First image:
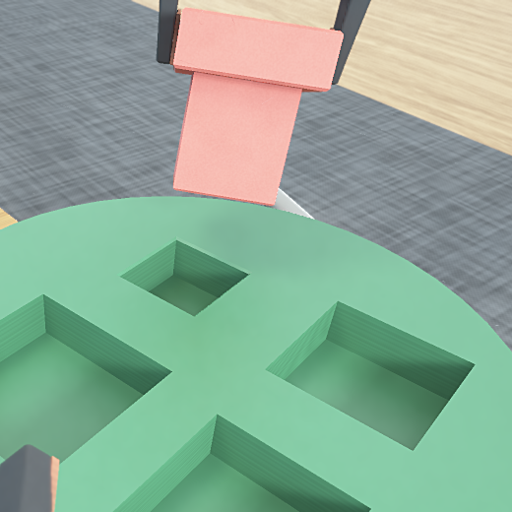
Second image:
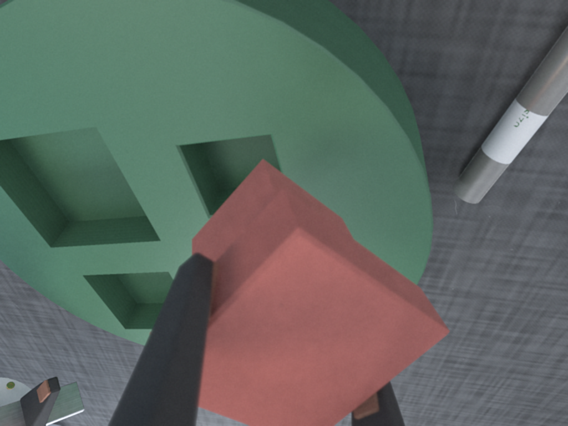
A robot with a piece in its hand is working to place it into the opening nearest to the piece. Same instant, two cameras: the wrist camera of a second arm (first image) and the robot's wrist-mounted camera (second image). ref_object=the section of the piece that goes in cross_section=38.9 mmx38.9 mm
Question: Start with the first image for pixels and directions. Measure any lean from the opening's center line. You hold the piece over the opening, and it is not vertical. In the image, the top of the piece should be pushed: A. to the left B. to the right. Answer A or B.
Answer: A
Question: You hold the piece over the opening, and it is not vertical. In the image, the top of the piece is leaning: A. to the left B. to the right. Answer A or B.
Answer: B
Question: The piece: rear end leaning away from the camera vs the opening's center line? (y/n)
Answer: Yes
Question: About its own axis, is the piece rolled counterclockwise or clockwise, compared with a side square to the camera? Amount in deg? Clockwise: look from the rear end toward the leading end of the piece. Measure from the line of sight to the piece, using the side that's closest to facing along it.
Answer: 5.2° counterclockwise
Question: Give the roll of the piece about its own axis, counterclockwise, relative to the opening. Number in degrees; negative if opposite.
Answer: +35.2
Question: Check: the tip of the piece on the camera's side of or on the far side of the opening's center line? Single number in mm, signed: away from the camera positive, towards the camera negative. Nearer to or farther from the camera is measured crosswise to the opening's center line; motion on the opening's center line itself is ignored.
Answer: +16.2
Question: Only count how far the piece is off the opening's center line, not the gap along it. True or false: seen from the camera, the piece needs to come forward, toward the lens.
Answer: True
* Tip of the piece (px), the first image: (219, 191)
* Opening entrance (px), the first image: (184, 273)
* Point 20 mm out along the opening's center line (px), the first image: (189, 232)
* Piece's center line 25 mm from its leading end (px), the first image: (233, 127)
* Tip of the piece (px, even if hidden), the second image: (268, 227)
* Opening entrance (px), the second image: (237, 180)
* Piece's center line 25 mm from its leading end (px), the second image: (279, 269)
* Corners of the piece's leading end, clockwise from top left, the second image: (262, 160), (338, 217), (272, 282), (195, 237)
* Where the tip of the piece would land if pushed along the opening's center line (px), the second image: (280, 175)
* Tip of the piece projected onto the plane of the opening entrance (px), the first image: (210, 254)
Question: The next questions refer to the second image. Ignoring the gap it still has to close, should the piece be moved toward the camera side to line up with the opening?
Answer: No
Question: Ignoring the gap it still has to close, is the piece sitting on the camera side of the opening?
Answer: Yes
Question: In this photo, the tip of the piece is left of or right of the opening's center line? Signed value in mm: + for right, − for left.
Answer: +16.9
